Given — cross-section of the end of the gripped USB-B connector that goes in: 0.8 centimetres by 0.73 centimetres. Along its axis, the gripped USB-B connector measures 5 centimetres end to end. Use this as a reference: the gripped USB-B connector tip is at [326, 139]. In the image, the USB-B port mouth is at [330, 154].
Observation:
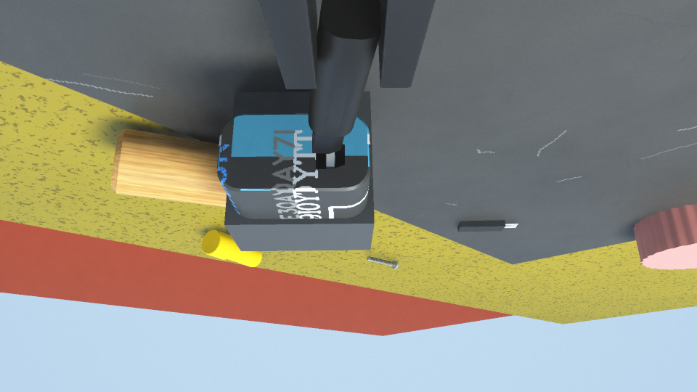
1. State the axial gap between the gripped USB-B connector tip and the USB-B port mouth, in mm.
8
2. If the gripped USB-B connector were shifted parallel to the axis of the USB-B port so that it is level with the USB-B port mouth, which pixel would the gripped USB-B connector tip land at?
[327, 154]
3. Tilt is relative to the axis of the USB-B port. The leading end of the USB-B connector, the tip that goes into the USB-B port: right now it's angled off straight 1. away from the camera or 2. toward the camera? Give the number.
1
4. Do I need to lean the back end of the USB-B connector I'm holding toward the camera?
No.
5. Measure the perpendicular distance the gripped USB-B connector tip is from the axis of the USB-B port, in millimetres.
1
